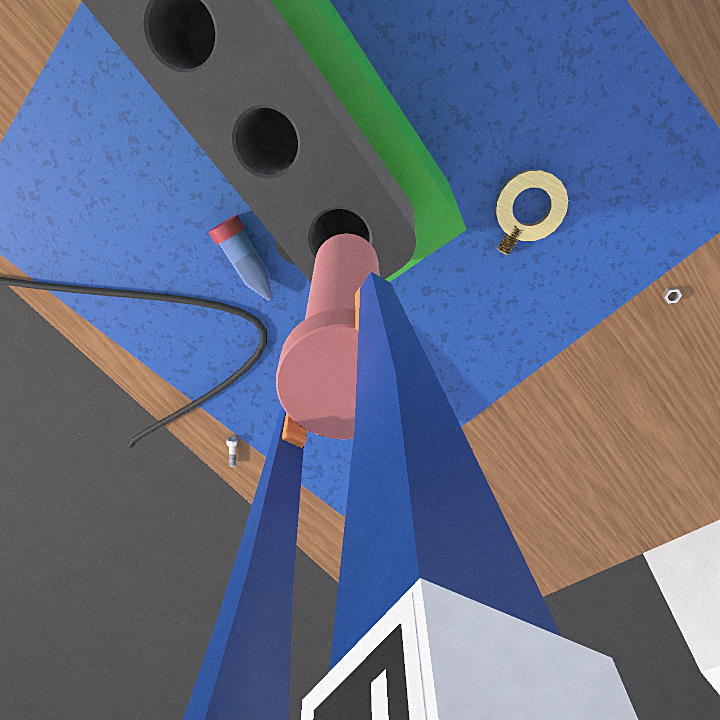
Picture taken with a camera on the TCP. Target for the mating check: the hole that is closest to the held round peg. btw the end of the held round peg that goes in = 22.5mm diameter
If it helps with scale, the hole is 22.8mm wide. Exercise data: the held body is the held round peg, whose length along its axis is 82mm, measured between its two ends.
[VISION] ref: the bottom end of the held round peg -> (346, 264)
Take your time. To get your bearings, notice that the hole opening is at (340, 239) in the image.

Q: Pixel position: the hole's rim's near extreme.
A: (349, 211)
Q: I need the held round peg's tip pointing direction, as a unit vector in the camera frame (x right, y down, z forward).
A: [-0.01, -0.49, 0.87]
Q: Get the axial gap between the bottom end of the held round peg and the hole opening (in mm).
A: 20.6
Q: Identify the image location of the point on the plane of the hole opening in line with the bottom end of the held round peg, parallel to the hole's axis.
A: (351, 248)
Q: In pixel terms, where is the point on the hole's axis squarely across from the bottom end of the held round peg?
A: (334, 255)
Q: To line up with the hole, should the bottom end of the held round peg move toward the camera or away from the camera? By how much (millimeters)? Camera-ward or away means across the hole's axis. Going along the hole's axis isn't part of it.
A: 1.6 mm toward
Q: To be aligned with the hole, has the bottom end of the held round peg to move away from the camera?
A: no
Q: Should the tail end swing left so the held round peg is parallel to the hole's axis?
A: yes
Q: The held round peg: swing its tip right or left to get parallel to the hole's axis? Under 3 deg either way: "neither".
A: right
